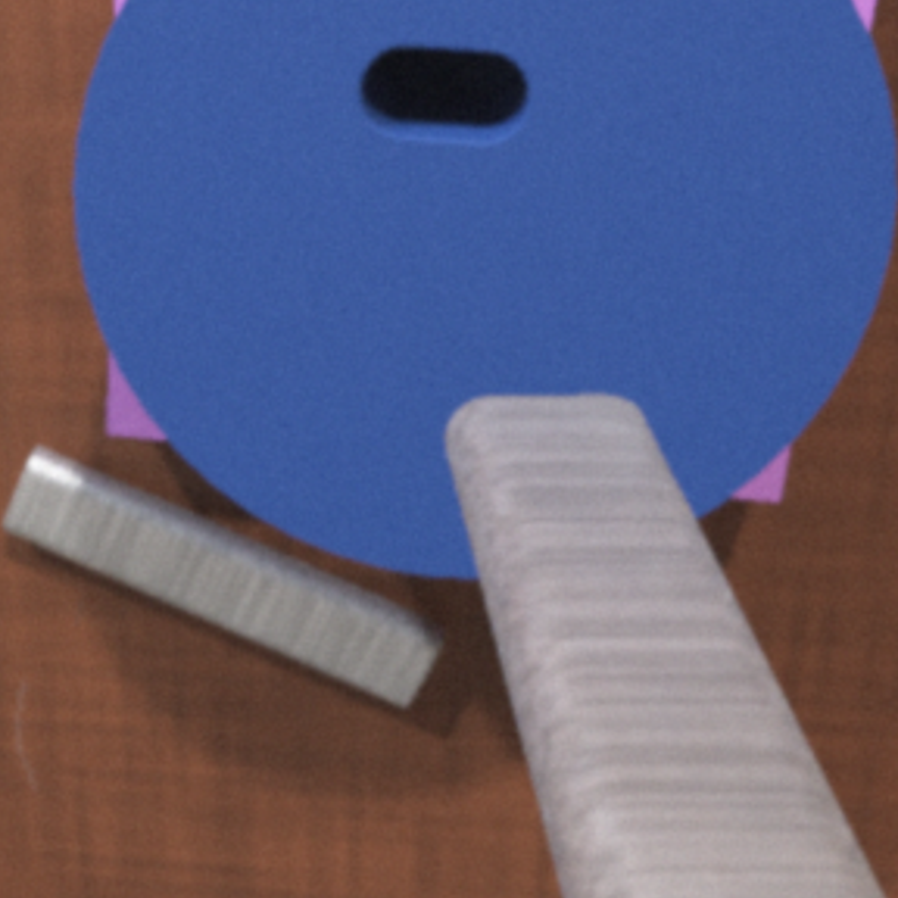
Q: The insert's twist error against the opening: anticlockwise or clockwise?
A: The twist error is anticlockwise.

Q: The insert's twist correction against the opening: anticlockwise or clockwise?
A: The twist correction is clockwise.

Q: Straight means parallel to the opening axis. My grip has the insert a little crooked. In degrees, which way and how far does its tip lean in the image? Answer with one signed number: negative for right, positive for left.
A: 9°

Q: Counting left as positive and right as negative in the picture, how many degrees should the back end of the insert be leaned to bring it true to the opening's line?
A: 9°

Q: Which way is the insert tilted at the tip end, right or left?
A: Left

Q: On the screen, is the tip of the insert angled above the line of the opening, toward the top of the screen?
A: Yes

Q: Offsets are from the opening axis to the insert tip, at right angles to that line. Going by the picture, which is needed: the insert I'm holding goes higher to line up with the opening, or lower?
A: higher

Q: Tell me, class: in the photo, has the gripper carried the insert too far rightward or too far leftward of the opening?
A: It has carried it too far rightward.
